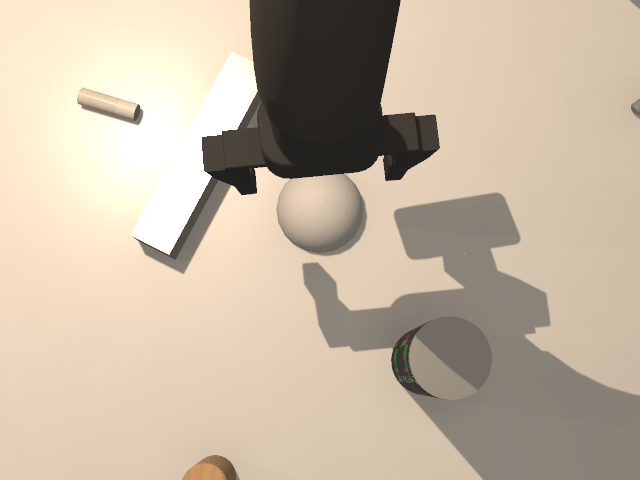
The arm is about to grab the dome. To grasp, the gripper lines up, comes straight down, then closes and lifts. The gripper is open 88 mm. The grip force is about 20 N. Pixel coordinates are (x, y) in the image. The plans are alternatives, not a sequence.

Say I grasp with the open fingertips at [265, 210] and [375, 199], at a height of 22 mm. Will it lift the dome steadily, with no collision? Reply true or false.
false

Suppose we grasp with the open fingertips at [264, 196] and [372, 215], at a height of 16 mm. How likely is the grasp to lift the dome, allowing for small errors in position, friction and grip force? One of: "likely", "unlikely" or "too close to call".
too close to call

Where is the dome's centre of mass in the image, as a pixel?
[319, 206]
